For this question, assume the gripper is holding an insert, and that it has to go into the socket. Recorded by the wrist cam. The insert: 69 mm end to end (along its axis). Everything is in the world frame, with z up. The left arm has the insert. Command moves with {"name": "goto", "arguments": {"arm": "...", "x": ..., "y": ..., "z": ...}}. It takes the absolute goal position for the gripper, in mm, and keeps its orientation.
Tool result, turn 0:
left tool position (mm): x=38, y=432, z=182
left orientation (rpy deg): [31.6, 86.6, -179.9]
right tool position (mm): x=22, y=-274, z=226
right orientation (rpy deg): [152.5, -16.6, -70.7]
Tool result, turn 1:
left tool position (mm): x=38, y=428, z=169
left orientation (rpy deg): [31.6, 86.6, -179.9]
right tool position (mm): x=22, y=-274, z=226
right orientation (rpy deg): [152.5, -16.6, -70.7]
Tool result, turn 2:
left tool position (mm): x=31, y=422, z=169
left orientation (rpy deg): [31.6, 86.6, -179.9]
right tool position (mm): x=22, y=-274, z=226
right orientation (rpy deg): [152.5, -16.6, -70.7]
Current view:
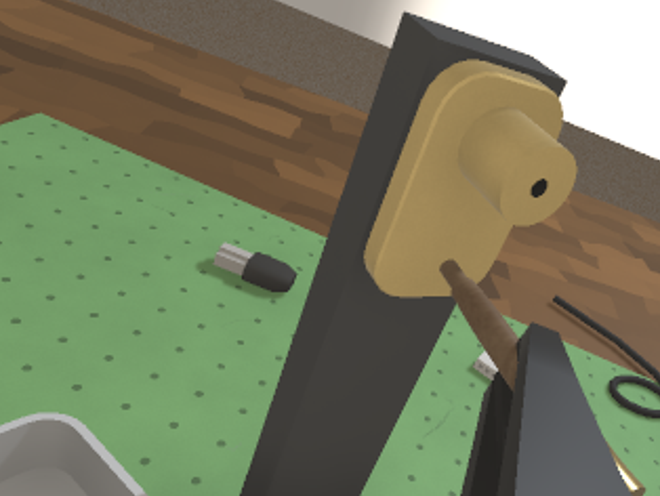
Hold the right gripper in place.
{"name": "goto", "arguments": {"arm": "right", "x": 22, "y": -274, "z": 226}}
